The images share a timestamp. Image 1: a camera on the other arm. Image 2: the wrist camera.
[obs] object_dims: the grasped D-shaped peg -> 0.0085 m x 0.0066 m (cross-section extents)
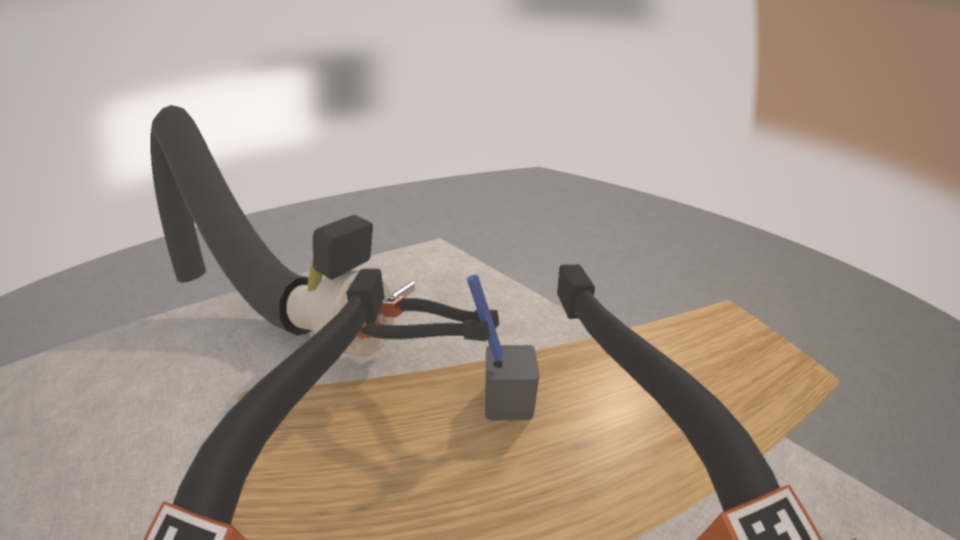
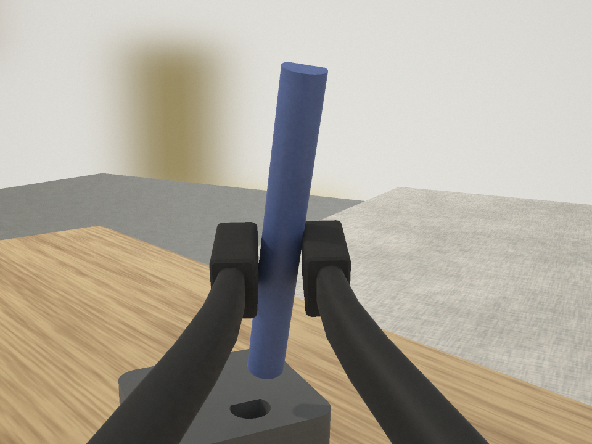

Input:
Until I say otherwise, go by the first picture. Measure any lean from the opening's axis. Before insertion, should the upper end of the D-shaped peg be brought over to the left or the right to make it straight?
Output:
right
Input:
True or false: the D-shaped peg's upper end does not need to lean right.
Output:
false
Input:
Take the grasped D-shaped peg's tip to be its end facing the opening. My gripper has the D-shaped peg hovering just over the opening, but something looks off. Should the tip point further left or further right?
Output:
Further left.
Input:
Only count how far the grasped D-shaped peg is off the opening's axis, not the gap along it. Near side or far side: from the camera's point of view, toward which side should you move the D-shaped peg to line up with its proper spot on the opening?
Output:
Far side
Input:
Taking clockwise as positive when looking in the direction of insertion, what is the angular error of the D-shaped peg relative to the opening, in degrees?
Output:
33°
